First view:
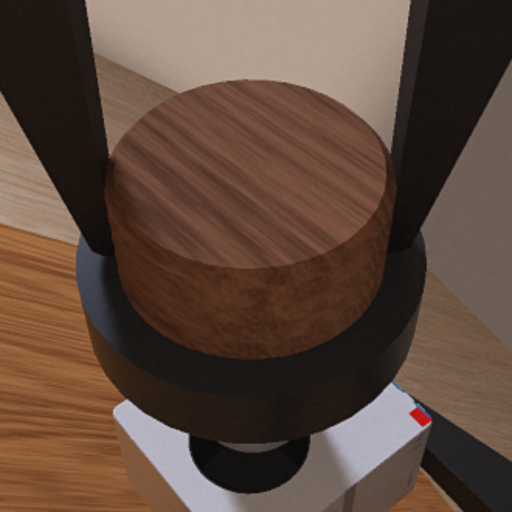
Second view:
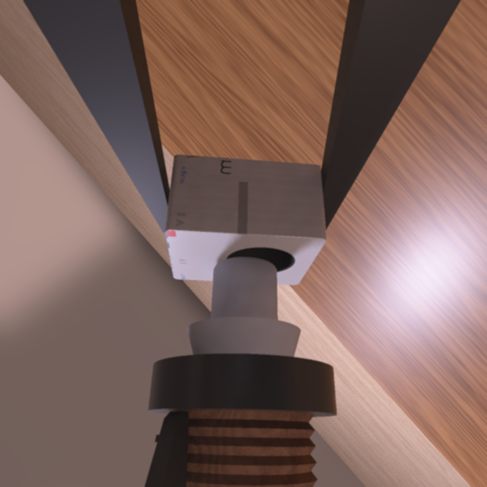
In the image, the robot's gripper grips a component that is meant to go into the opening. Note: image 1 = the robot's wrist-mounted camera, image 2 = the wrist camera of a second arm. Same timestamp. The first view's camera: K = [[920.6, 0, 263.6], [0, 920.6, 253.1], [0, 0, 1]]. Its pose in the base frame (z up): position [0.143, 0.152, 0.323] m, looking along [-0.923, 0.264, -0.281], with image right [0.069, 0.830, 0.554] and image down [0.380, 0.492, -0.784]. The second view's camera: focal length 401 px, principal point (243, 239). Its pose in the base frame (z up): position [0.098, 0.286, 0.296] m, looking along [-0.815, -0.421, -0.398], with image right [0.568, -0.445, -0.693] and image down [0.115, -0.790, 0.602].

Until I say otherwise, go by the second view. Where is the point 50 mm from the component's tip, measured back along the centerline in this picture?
(242, 418)
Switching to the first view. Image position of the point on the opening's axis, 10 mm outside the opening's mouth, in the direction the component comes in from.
(248, 411)
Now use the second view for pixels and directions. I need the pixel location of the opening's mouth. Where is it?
(260, 261)
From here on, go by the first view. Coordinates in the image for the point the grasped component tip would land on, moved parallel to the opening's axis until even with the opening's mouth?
(253, 407)
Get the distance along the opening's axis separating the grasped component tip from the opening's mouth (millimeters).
1.1 mm
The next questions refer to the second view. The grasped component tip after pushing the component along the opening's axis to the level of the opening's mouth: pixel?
(245, 265)
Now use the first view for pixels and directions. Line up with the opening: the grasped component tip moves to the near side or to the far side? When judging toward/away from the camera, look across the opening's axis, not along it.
Near side
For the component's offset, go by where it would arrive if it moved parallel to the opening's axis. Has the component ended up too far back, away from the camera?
Yes
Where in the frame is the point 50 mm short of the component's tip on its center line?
(251, 243)
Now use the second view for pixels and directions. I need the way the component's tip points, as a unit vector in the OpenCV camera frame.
[0.02, -0.90, 0.43]
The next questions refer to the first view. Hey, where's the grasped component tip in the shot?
(253, 404)
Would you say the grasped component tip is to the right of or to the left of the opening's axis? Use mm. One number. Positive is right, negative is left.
0.9
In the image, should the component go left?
Yes
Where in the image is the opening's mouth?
(249, 437)
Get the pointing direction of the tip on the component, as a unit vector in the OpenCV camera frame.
[0.00, 0.66, 0.75]
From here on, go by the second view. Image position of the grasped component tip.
(245, 268)
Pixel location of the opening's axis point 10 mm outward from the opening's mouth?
(260, 288)
